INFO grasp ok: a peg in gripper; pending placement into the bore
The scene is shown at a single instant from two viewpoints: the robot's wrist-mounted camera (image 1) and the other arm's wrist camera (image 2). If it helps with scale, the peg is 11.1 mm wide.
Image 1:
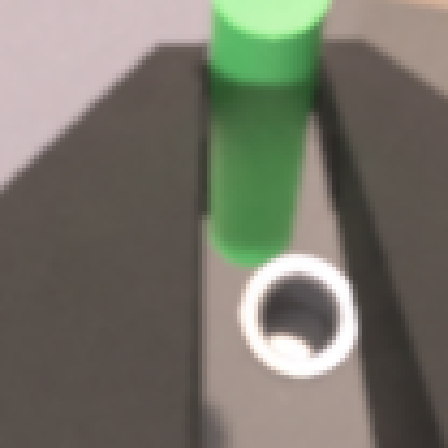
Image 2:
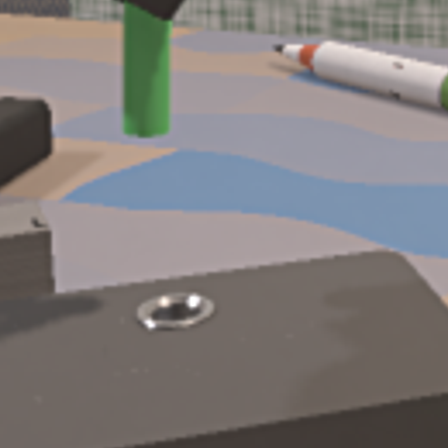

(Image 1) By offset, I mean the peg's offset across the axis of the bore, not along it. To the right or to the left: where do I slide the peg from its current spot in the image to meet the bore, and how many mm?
To the right, 7.9 mm
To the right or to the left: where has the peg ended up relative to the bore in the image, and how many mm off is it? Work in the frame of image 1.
To the left, 7.9 mm
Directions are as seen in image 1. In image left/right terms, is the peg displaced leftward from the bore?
Yes
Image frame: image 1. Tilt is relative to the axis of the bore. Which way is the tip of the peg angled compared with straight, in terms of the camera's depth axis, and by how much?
Toward the camera, 4°
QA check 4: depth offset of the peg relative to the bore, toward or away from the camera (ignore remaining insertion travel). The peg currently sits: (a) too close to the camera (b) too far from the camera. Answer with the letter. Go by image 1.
a
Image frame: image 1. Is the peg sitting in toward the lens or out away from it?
in
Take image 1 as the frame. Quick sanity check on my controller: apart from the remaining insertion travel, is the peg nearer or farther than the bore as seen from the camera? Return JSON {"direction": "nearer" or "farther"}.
{"direction": "nearer"}
